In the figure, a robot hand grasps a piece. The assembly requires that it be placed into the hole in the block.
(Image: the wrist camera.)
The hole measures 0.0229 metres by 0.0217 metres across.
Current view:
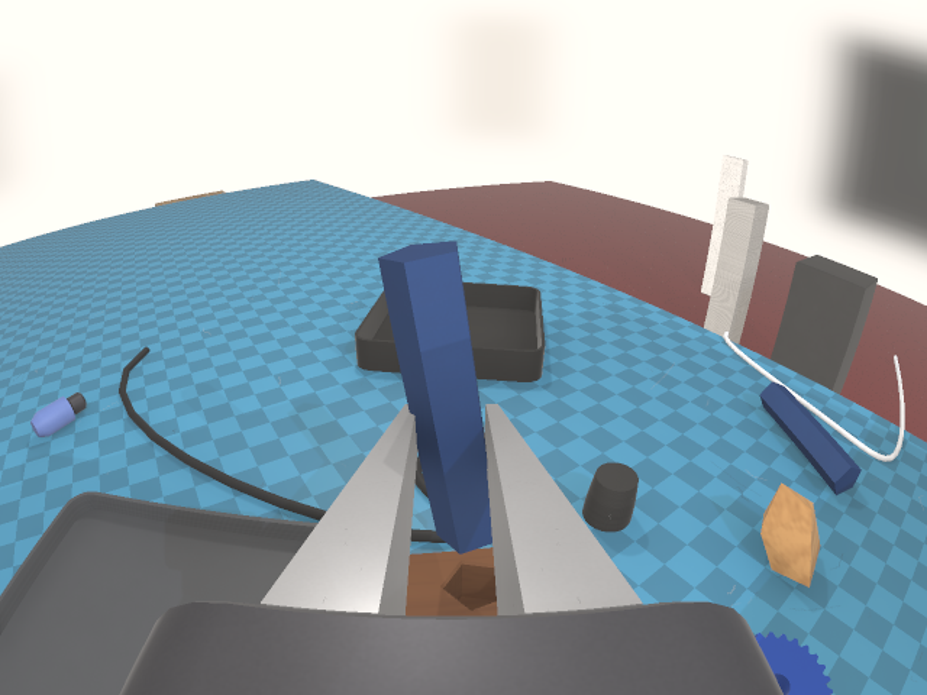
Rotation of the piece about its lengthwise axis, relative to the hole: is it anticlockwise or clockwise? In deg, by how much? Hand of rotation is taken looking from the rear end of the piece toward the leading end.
Clockwise, 7 deg

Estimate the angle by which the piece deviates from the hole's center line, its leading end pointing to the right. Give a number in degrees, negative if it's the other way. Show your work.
Leading end at [469, 531]
50 mm back along its center line: [448, 410]
If it were straight, that would be at [473, 406]
The difference has a component of 24.5 px to the left
At about 3.34 px/mm, that's 24.5 / 3.34 = 7.3 mm
Its rear end leans asin(7.3 / 50) = 8° that way, so its leading end points to the right
=> 8

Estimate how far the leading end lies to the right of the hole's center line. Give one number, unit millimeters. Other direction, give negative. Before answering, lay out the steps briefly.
Leading end at [469, 531], hole at [476, 583]
Gap along the axis ≈ 18.1 mm
Pushed straight in, it lands at [468, 566]
Its miss has a component of 8.9 px to the left
Scale that way ≈ 2.74 px/mm
Offset = 8.9 / 2.74 = 3.2 mm
=> -3.2

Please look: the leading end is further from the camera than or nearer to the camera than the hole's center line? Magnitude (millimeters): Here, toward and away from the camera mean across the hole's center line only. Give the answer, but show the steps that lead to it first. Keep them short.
Leading end at [469, 531], hole at [476, 583]
Gap along the axis ≈ 18.1 mm
Pushed straight in, it lands at [468, 566]
Its miss has a component of 16.9 px further from the camera
Scale that way ≈ 1.95 px/mm
Offset = 16.9 / 1.95 = 8.7 mm
=> Further, 8.7 mm

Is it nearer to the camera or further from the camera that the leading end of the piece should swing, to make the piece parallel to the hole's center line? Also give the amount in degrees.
Nearer, 2 deg

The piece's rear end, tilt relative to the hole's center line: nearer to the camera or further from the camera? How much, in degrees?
Nearer, 2 deg

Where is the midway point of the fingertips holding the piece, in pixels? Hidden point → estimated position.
[451, 420]

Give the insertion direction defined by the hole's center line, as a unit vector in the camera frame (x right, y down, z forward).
[0.00, 0.92, 0.39]

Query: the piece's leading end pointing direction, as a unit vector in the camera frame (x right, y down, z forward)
[0.15, 0.90, 0.40]

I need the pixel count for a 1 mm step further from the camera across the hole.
2.0

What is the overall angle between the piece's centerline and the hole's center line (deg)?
9 deg
